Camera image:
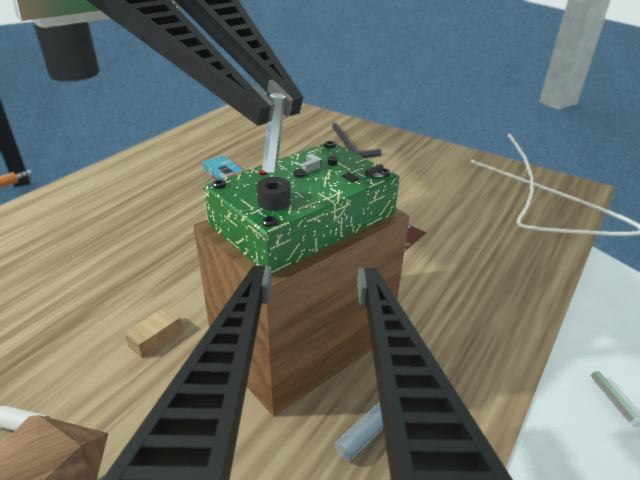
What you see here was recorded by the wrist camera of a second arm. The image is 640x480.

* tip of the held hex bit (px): (269, 170)
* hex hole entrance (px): (273, 185)
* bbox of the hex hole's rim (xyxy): [265, 181, 281, 188]
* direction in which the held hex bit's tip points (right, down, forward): [-0.15, 0.84, 0.52]
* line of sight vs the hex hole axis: 60°
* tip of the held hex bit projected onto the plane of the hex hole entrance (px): (270, 188)
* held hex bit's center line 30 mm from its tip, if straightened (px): (266, 100)
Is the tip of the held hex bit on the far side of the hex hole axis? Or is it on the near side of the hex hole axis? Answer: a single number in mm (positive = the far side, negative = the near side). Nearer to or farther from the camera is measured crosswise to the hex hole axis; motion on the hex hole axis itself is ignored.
-3
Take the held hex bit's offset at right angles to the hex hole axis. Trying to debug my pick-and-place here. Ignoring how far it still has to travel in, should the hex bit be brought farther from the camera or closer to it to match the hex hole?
Farther
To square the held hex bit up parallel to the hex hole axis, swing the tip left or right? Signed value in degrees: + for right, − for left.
8
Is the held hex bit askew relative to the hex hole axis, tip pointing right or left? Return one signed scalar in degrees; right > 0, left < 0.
-8
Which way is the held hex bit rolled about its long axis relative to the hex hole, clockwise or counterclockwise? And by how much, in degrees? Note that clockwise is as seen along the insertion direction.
Can't tell exactly from this view: probably between 12° clockwise and 19° counterclockwise. A closer look or another angle would help.
